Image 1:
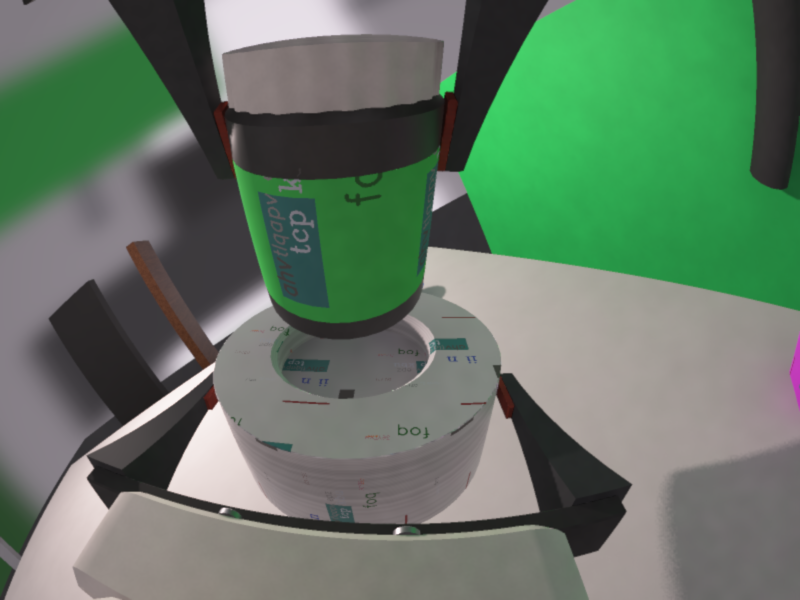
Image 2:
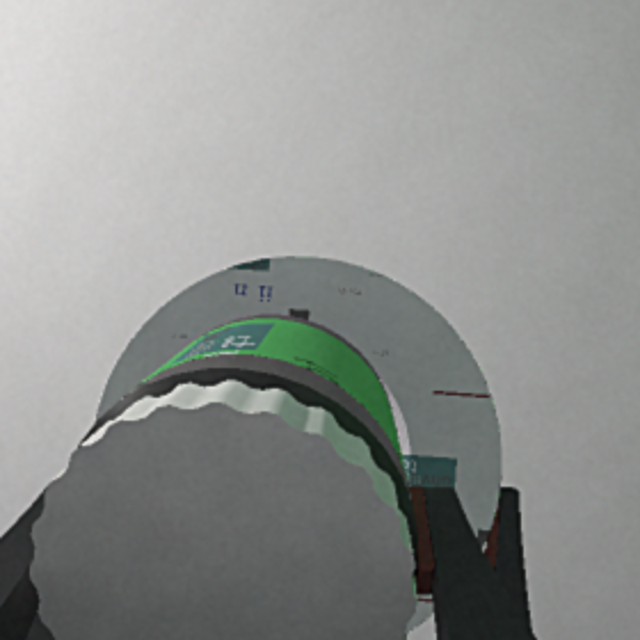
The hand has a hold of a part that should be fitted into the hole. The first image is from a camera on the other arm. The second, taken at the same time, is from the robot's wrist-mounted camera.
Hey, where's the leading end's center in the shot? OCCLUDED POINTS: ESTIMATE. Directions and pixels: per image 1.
(345, 281)
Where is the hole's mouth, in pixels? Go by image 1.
(352, 342)
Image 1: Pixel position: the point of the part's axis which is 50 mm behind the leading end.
(335, 134)
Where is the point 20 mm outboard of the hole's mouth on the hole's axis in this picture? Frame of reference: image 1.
(348, 291)
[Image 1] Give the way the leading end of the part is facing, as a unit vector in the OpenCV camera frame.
[-0.05, 0.69, 0.72]
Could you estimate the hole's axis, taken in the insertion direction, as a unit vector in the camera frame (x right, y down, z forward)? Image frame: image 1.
[0.00, 0.90, 0.43]
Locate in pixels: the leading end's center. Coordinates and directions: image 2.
(273, 432)
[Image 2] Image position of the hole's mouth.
(287, 456)
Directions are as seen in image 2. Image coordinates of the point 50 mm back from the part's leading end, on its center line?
(242, 521)
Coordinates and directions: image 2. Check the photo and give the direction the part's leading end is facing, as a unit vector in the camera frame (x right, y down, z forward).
[0.01, -0.13, 0.99]
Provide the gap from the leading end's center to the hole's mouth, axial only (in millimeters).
21.9 mm
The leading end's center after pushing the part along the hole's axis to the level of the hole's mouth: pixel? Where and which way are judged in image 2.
(283, 441)
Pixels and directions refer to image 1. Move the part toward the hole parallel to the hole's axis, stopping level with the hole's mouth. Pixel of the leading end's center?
(350, 337)
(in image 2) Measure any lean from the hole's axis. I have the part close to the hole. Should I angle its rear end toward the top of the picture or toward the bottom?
Top
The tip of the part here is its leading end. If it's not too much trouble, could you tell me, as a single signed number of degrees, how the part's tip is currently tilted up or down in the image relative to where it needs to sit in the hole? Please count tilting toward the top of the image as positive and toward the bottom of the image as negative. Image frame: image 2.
+21°
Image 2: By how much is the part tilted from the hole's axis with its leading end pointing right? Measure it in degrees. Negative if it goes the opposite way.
-1
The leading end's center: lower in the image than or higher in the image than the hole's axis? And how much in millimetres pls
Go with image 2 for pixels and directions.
higher, 3.7 mm
